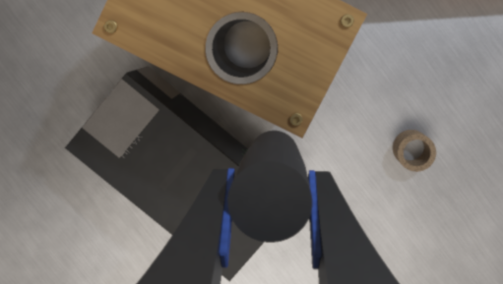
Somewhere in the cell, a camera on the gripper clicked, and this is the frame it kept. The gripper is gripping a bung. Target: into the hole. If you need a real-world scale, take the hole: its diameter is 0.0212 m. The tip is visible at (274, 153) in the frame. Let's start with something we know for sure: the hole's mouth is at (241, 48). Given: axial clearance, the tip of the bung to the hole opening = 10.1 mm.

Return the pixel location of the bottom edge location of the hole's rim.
(241, 77)
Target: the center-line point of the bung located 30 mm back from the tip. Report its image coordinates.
(270, 190)
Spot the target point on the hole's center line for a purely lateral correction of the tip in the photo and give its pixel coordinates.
(238, 49)
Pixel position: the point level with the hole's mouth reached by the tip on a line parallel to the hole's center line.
(274, 145)
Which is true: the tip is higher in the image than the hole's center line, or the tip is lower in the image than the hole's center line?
Lower
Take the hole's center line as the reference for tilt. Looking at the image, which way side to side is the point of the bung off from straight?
Right
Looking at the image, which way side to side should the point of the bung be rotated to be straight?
Left
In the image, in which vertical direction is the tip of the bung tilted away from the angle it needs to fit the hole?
Up
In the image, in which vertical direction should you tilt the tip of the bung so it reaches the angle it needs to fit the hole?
Down
